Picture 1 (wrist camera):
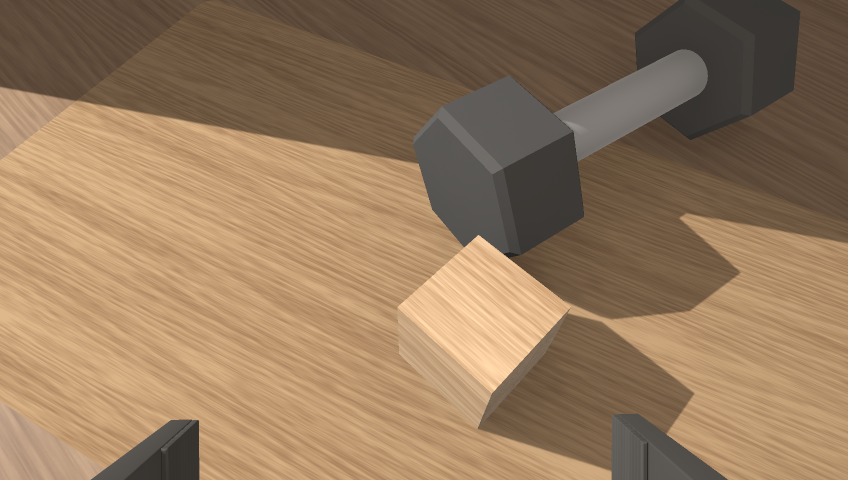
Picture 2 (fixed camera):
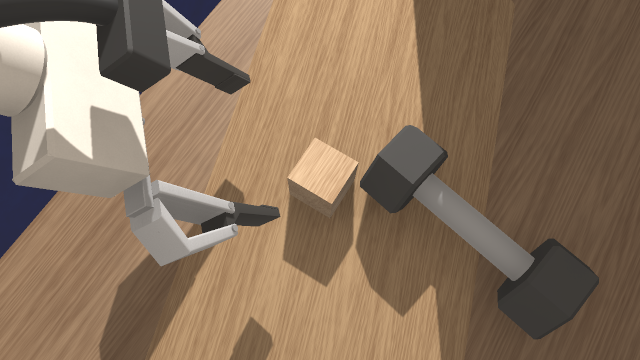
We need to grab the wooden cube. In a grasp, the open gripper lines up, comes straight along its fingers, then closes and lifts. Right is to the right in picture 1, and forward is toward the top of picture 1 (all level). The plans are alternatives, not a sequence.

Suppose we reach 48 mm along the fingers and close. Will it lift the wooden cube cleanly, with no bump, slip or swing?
No

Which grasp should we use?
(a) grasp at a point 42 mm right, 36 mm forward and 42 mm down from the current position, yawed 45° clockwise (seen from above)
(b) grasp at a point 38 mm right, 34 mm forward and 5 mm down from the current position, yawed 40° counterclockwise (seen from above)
(a)

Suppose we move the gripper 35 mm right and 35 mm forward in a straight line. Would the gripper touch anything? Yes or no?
No

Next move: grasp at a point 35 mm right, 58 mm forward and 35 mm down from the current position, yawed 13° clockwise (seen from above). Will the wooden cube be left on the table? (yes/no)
no

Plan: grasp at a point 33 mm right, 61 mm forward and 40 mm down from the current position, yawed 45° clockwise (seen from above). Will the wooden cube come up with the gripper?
Yes.

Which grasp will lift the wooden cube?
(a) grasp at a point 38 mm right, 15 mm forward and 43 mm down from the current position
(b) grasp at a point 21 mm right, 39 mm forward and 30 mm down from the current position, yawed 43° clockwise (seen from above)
(b)
